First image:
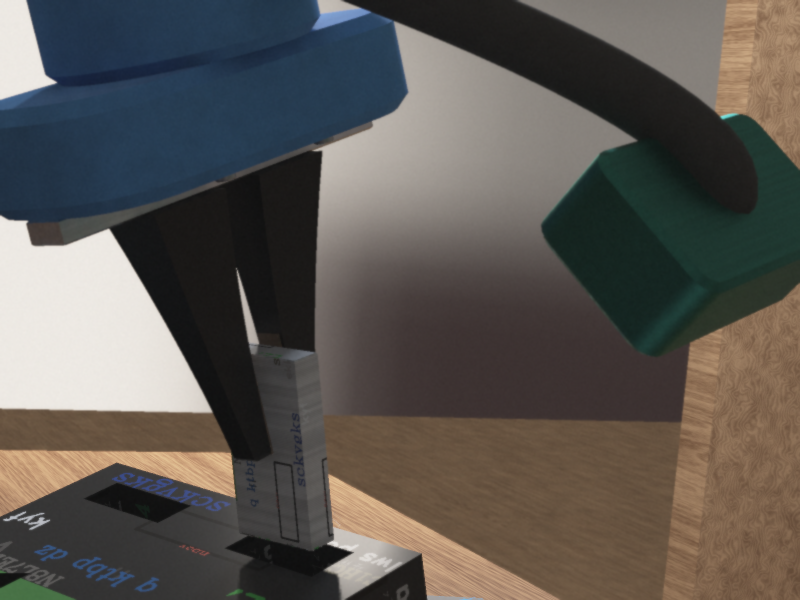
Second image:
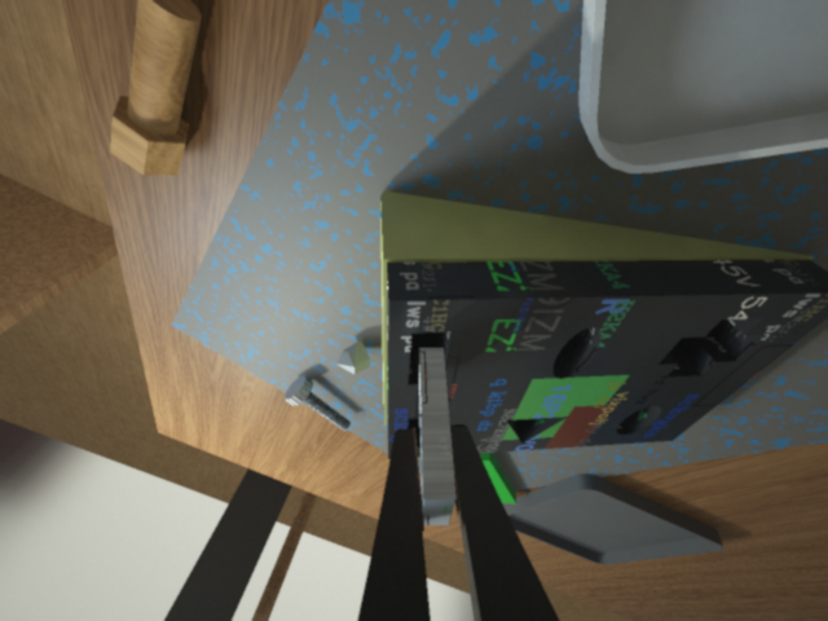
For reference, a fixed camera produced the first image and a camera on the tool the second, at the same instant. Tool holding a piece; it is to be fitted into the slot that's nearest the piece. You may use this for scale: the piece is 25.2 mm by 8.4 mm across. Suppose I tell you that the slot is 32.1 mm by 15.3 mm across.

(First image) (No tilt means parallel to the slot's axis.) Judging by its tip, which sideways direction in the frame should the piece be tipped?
Right
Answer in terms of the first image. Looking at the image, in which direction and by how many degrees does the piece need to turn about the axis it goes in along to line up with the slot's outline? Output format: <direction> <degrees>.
clockwise 3
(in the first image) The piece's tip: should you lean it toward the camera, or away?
away
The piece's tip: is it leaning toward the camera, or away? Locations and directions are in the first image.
toward
